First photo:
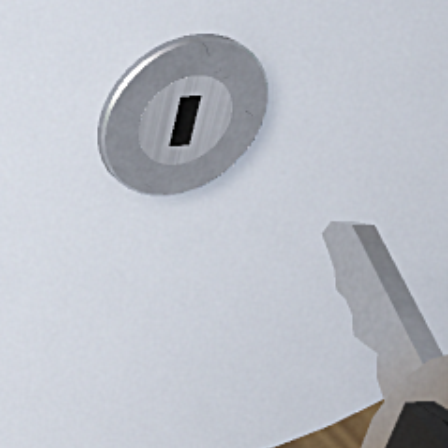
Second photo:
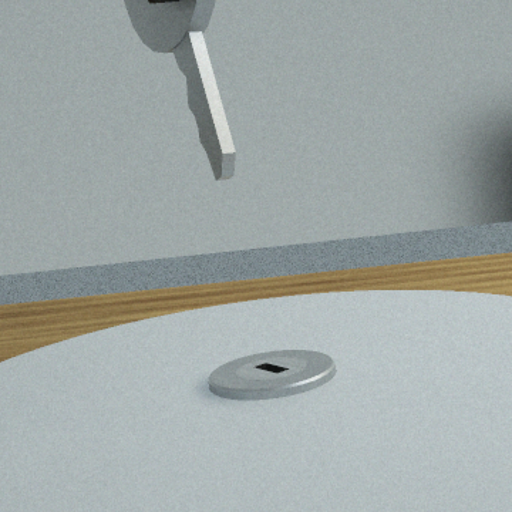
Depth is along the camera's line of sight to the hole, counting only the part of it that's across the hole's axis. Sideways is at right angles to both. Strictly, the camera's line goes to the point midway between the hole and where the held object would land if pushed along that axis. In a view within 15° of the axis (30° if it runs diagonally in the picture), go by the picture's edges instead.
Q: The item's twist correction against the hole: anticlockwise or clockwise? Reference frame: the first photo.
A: The twist correction is anticlockwise.
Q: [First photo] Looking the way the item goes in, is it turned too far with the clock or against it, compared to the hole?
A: With it
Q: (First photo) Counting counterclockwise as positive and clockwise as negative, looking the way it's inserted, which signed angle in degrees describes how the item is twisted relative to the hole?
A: -3.3°
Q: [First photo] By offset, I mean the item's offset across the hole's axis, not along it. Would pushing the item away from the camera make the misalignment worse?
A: Yes
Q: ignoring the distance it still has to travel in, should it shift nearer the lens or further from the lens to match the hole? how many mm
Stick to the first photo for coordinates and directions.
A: nearer the lens, 3 mm
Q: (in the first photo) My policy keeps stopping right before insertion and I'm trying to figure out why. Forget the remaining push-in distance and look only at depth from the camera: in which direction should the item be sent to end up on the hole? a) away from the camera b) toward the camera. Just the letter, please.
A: b
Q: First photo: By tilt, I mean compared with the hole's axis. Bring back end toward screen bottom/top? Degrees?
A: Toward screen top, 17.7°
